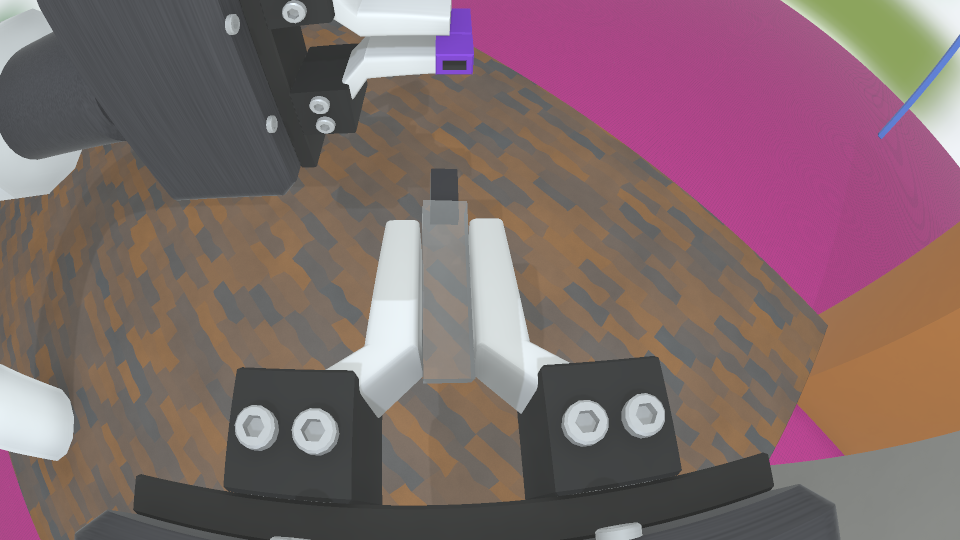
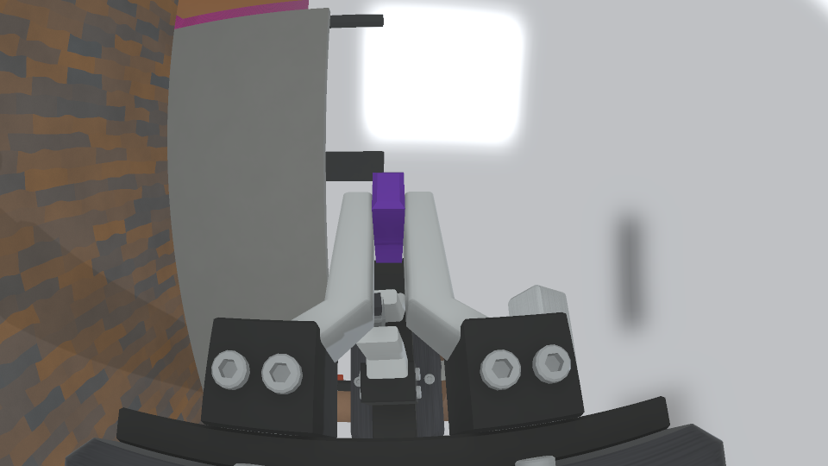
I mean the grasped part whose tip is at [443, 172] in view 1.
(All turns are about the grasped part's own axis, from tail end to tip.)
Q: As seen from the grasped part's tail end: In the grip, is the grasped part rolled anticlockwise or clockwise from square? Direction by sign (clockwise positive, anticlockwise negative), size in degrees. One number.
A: 5
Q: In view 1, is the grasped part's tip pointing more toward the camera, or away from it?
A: Away
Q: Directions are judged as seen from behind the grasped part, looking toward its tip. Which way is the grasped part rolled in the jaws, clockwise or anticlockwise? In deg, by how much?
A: Clockwise, 5°
